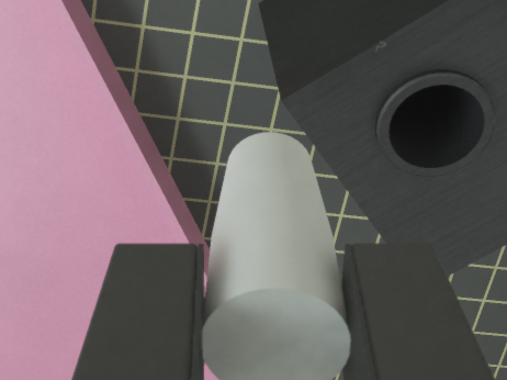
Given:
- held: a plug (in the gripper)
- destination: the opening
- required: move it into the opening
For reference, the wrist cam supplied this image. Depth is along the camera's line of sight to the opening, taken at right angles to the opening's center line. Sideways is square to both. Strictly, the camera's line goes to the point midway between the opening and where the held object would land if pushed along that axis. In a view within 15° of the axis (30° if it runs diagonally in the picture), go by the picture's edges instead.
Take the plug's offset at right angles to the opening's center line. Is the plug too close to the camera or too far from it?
Too close

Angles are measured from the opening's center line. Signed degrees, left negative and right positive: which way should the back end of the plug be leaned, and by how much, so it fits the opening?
+5°

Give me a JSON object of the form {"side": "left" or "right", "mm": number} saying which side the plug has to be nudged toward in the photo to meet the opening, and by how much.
{"side": "right", "mm": 27.2}

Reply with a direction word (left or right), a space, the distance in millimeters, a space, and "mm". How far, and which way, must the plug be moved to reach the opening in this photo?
right 27.2 mm

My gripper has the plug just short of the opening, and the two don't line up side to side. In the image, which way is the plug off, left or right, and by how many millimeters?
Left, 27.2 mm
